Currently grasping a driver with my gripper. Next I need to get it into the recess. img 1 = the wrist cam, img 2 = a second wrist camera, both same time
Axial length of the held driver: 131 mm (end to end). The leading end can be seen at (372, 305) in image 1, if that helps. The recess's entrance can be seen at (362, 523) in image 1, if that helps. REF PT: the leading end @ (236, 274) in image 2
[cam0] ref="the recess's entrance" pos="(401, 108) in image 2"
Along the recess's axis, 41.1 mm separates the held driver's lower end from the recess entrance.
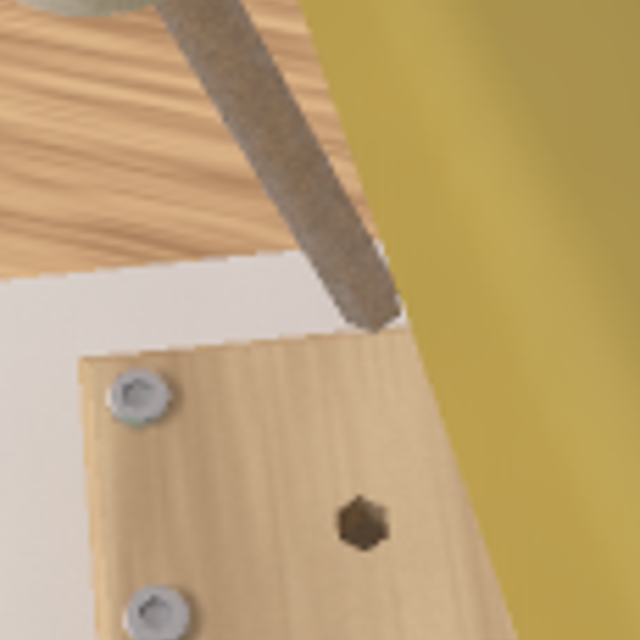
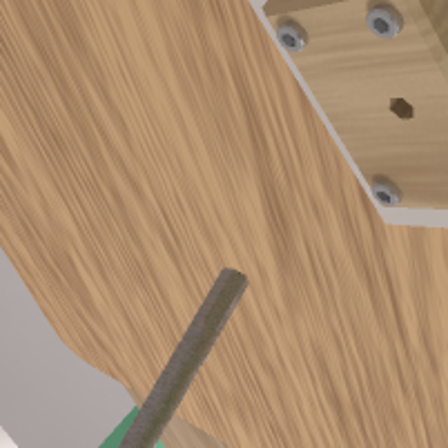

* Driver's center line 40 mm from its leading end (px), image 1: (233, 65)
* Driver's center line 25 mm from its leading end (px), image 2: (157, 410)
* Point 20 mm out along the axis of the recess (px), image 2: (326, 192)
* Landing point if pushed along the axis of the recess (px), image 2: (395, 97)
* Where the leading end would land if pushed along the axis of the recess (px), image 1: (388, 522)

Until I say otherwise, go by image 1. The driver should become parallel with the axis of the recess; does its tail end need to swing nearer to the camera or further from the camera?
Further

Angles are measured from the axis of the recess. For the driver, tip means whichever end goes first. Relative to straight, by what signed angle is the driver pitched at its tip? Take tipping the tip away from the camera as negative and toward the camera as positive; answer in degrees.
-4°

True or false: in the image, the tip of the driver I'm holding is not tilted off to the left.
True

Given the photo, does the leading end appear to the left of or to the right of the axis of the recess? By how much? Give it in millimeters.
Right, 2.2 mm

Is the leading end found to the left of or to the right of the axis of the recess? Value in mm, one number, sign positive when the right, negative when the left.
2.2

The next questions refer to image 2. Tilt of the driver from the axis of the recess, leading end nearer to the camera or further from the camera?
Nearer
